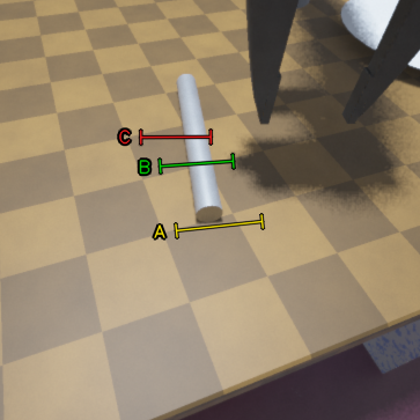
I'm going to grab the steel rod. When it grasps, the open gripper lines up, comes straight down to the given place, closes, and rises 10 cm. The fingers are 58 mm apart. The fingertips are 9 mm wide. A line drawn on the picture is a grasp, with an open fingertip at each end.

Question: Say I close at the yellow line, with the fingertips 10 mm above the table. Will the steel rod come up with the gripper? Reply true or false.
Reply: false
